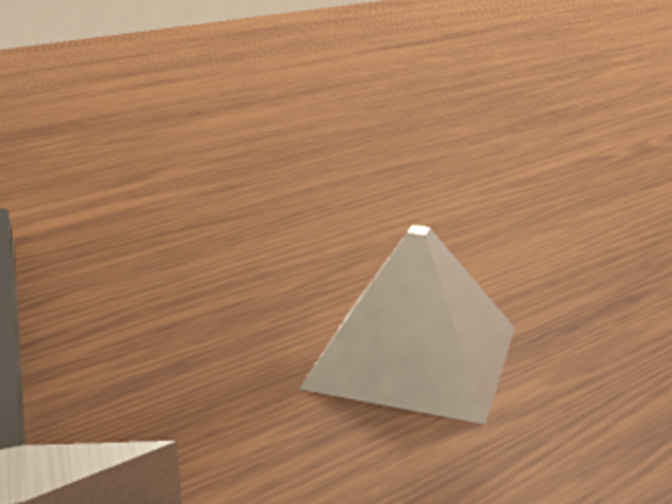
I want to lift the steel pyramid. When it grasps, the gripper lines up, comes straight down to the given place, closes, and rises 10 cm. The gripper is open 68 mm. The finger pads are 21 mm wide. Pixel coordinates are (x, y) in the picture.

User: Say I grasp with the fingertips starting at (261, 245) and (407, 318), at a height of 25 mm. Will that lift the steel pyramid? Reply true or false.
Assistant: false
